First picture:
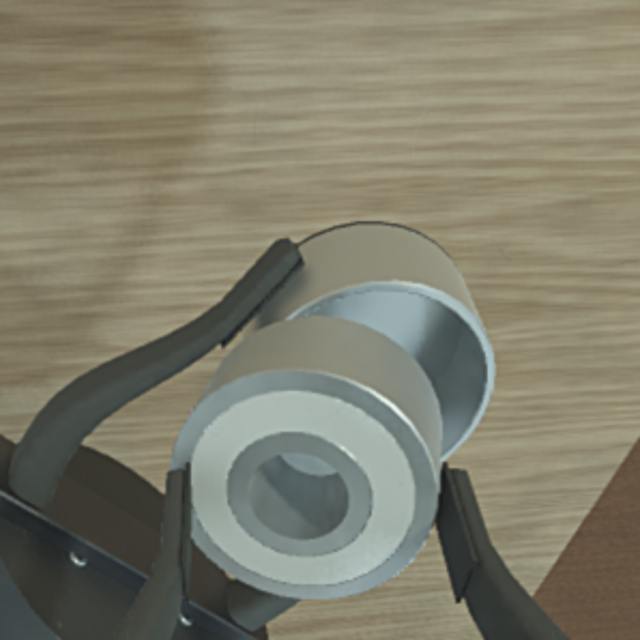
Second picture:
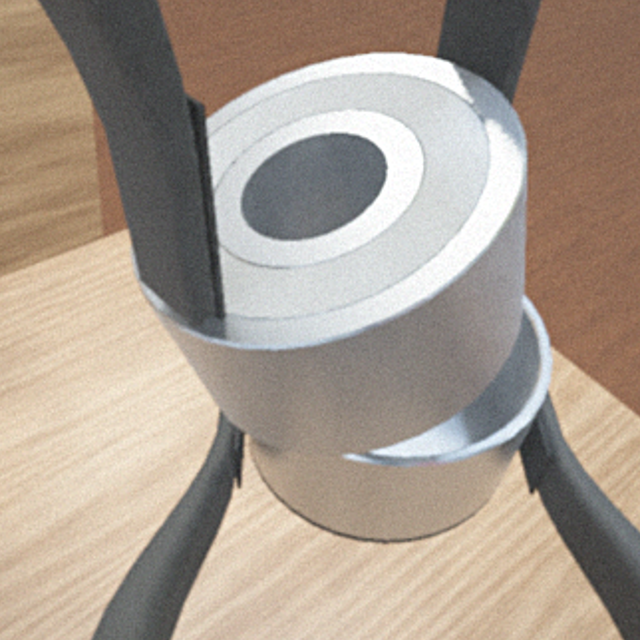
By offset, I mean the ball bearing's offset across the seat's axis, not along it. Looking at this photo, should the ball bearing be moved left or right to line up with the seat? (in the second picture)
It should be moved right.
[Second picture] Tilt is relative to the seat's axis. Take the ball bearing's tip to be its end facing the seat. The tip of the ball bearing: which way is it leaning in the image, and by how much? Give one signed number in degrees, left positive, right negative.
-15.7°
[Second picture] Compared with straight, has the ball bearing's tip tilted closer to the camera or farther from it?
Farther from the camera.
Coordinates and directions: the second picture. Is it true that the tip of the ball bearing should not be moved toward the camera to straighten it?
No
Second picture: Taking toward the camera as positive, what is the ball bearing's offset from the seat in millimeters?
8 mm
